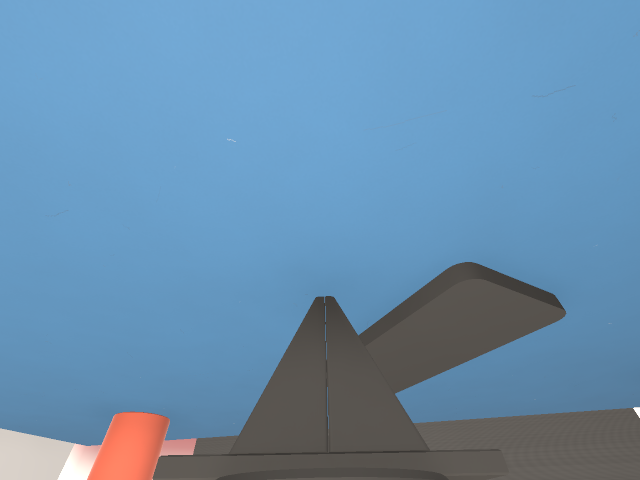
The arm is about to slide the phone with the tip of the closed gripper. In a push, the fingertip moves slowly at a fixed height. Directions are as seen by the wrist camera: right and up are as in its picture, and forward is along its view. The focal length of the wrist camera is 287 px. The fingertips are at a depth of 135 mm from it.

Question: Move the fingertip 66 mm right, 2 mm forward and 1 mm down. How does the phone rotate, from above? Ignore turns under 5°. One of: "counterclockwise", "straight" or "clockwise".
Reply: clockwise

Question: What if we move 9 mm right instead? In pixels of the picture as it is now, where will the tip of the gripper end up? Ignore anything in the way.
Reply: (342, 299)
